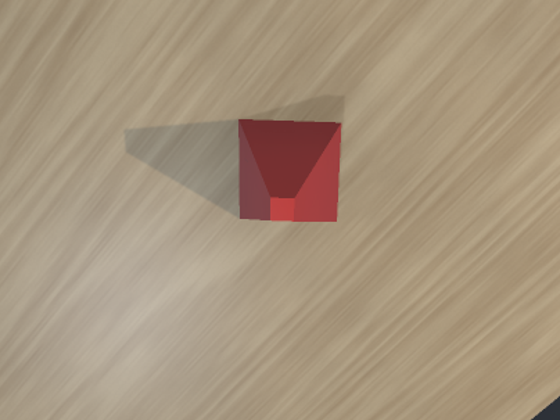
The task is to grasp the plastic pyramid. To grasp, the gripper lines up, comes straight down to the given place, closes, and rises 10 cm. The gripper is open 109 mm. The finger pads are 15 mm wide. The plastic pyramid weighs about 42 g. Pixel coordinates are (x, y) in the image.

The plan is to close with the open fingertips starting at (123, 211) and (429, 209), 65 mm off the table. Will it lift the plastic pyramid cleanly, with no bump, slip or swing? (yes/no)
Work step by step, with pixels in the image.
Way in: clear.
Between the pads: nothing. They close 6 mm short of it.
Answer: no
